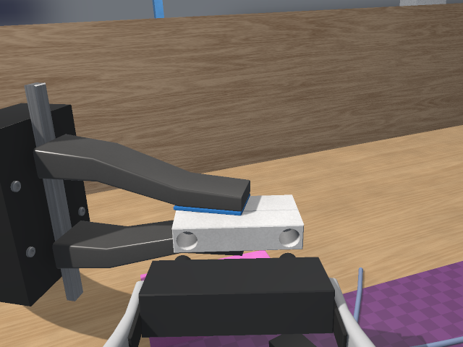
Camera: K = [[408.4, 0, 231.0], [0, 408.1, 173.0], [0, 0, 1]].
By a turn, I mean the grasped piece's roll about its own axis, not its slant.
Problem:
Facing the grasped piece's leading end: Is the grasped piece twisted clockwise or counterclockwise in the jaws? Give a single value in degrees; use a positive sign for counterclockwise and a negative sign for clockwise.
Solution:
0
